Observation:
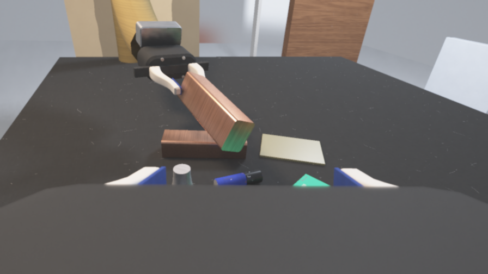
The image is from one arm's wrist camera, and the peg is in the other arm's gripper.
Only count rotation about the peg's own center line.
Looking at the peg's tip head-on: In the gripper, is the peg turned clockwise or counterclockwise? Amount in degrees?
Clockwise, 22°
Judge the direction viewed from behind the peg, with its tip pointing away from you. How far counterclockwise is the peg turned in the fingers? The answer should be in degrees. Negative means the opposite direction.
22
